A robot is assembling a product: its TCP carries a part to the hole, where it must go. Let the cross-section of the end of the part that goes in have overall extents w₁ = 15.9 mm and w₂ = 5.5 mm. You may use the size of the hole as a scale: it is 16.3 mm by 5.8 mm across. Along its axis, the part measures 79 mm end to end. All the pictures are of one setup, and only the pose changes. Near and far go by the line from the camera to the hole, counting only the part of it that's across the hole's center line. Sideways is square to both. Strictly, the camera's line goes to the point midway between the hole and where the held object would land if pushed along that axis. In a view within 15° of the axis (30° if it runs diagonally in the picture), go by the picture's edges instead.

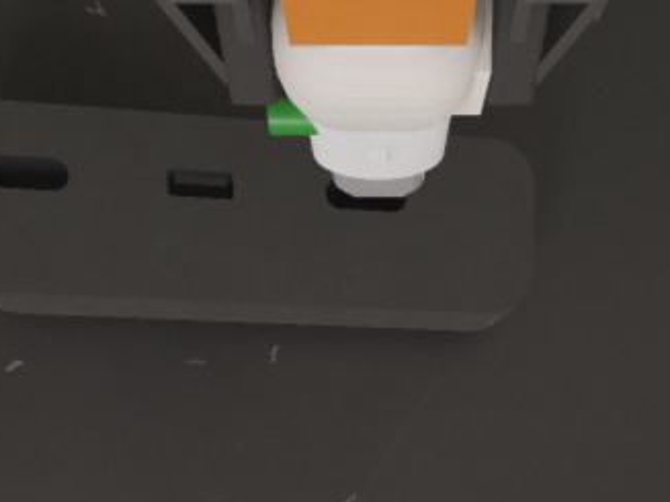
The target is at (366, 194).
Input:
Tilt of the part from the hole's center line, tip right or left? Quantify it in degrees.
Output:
8° right

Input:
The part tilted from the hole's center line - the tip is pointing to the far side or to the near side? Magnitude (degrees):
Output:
3° to the far side

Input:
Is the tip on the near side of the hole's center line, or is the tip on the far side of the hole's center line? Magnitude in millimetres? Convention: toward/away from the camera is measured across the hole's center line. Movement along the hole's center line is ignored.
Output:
3.2 mm to the near side
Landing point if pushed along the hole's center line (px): (368, 214)
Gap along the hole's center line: 13.7 mm

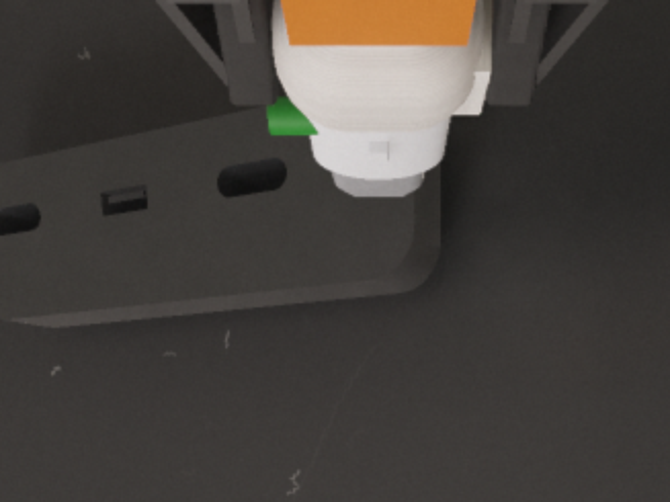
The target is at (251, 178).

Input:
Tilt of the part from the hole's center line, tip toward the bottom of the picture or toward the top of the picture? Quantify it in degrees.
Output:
17° down

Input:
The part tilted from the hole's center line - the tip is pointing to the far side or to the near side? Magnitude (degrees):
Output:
17° to the far side

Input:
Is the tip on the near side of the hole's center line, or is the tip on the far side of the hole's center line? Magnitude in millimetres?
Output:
28.9 mm to the near side
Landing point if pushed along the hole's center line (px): (390, 194)
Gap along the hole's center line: 6.0 mm

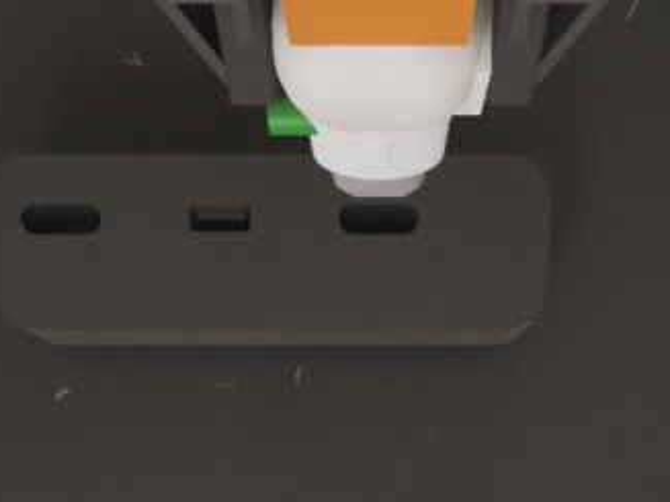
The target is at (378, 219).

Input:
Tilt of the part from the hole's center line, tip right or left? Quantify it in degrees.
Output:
0°

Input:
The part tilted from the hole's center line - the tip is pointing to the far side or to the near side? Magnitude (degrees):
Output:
0°

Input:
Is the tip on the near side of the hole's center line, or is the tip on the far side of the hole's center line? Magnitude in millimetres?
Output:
0.0 mm
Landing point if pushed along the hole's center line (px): (378, 219)
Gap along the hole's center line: 16.4 mm
